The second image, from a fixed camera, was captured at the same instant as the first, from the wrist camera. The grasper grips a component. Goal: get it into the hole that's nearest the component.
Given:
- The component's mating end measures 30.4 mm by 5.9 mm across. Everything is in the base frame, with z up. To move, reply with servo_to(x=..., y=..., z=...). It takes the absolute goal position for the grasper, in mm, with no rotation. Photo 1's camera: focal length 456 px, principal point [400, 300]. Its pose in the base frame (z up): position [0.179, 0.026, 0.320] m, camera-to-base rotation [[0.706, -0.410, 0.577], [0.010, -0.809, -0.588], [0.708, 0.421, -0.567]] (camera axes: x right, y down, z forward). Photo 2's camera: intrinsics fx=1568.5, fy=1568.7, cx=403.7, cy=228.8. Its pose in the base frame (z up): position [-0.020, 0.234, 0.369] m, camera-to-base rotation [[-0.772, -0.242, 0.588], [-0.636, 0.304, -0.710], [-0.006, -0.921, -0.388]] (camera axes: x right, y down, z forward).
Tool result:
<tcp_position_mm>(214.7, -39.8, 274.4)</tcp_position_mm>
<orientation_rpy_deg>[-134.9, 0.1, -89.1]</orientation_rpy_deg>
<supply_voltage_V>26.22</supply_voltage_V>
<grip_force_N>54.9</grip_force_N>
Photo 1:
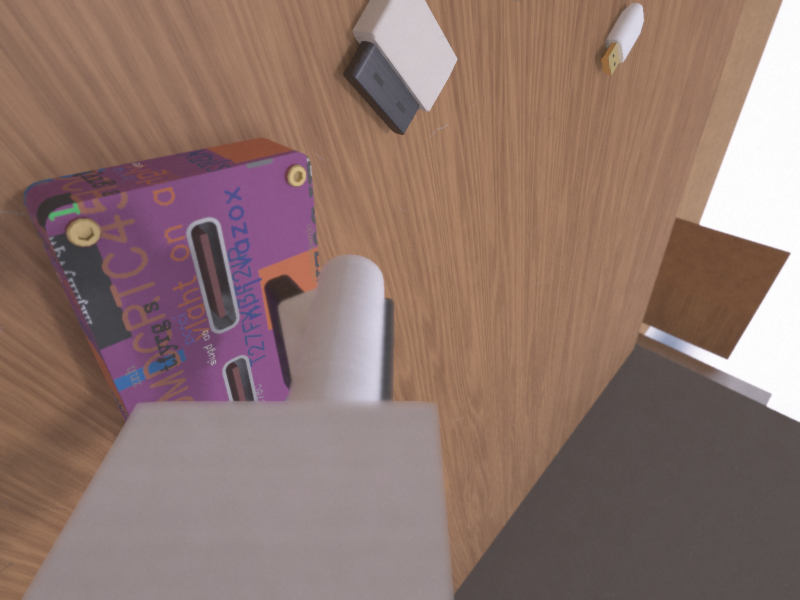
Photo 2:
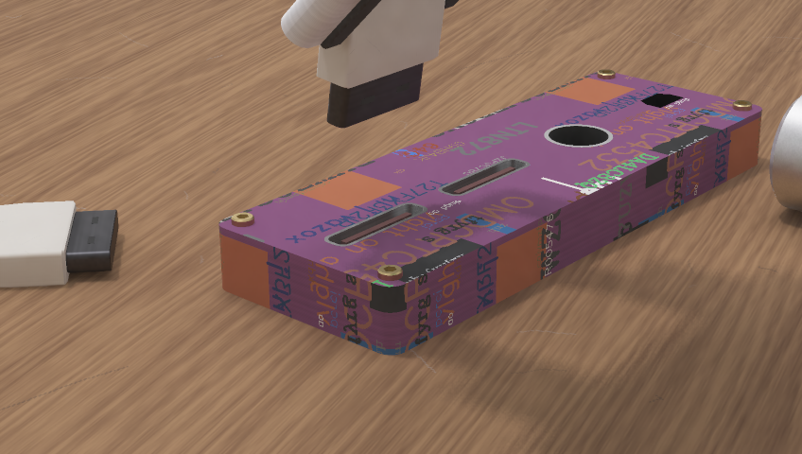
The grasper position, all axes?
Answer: (214.7, -39.8, 274.4)
